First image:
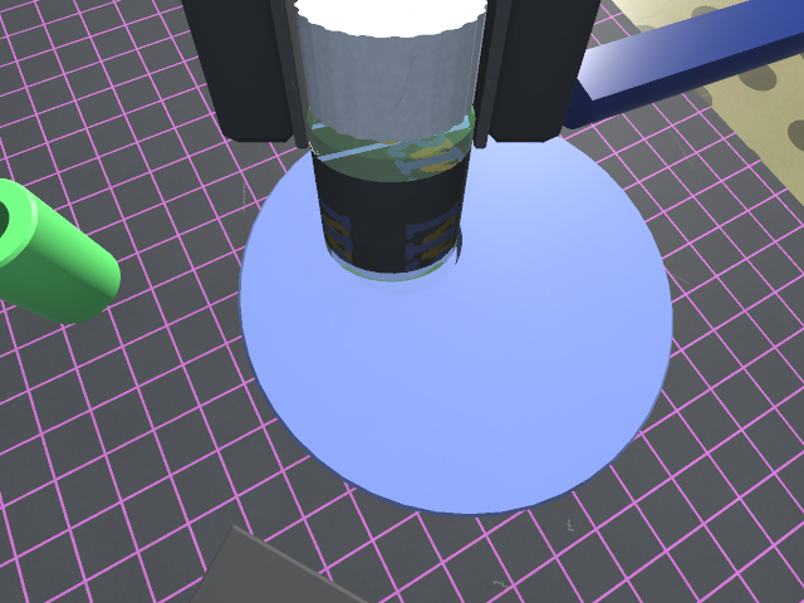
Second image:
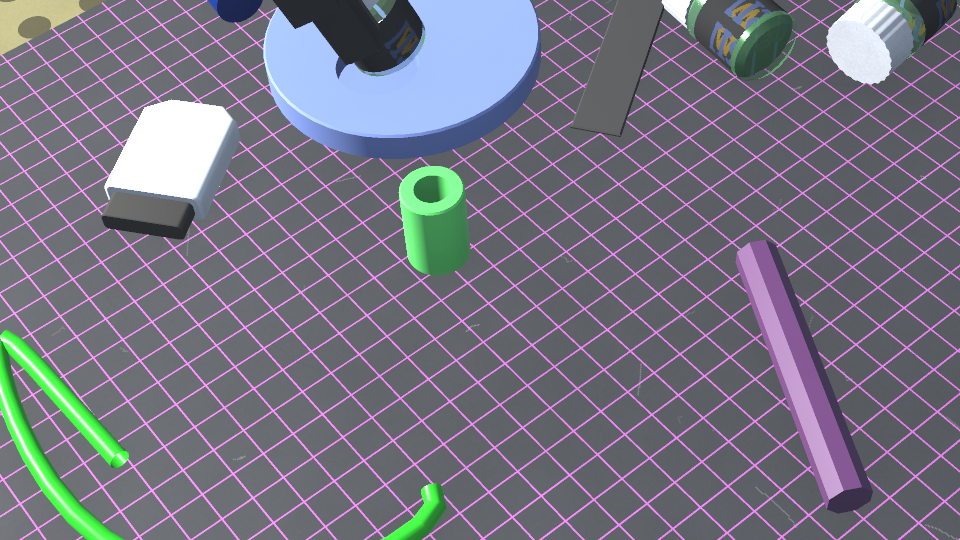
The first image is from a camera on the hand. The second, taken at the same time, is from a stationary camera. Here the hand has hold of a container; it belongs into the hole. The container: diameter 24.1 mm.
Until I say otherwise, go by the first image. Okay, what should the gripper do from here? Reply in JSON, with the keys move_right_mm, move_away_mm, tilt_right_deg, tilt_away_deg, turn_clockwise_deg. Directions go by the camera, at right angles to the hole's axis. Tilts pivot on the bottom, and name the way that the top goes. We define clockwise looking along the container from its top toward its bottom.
{"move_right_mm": 1.6, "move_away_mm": 5.4, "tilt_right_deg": 4, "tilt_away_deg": -20, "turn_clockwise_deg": 0}
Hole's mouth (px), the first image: (400,235)
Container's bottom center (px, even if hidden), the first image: (391,240)
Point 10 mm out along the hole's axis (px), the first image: (403,211)
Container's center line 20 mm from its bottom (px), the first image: (391,143)
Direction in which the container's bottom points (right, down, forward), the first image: [0.00, 0.64, 0.77]
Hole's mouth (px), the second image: (377,65)
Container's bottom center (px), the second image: (392,48)
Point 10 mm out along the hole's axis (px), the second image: (373,41)
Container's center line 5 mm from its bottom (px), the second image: (384,37)
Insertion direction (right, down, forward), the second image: [0.05, 0.62, 0.78]
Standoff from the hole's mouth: 8.1 mm
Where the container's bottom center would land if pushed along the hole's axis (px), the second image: (394,67)
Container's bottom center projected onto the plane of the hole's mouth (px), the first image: (389,258)
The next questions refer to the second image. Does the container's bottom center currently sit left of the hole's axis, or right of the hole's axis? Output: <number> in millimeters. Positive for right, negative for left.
5.2
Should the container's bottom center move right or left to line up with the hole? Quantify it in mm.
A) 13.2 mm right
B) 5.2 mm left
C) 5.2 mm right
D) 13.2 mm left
B
